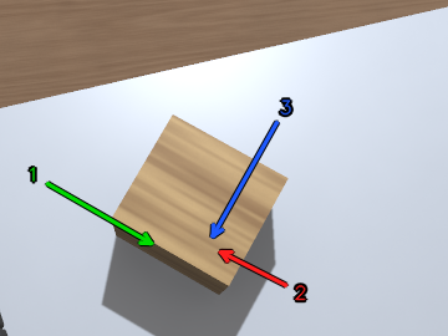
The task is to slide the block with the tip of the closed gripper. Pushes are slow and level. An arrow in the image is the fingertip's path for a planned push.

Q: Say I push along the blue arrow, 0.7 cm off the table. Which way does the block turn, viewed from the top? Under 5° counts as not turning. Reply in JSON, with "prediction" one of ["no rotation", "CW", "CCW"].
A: {"prediction": "CW"}

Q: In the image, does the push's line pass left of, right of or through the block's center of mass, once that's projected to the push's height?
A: Right of it

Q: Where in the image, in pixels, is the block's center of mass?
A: (197, 208)

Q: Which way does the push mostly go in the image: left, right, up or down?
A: down

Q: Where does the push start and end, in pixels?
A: From (276, 122) to (212, 236)
